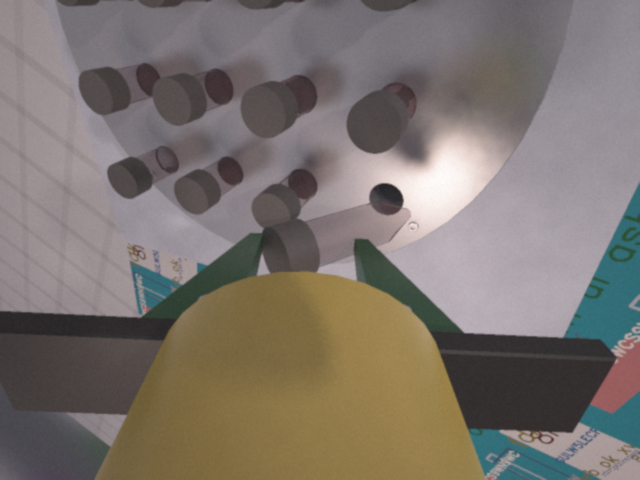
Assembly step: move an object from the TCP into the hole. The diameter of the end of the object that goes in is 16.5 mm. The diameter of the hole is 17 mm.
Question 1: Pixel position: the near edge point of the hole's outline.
[393, 185]
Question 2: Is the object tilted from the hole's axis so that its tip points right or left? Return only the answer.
Right
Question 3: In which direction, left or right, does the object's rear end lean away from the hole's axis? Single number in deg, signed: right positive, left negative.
-32
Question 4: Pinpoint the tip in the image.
[407, 213]
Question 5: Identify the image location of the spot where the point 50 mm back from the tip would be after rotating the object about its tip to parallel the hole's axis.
[372, 287]
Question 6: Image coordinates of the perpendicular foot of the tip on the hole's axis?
[370, 224]
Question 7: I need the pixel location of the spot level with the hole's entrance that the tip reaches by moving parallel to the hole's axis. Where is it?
[419, 188]
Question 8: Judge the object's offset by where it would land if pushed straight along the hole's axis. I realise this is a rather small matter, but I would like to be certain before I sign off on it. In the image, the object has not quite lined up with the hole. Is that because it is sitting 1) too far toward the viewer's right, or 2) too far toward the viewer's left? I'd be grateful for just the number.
1
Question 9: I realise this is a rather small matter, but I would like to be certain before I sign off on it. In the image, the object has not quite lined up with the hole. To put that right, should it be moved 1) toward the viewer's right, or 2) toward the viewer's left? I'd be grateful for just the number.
2
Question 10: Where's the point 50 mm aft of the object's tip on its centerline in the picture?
[301, 247]
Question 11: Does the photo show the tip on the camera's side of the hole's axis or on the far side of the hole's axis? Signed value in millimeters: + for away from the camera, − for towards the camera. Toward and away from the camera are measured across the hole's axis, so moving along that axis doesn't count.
-13
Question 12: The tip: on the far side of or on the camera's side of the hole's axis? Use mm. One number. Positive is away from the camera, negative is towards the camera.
-13
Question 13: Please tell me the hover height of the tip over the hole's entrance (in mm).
25 mm
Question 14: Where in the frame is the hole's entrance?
[386, 199]
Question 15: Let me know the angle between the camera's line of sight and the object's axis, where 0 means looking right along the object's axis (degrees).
46°
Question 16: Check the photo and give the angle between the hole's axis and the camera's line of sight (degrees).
29°
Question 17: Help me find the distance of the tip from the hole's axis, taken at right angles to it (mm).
17 mm
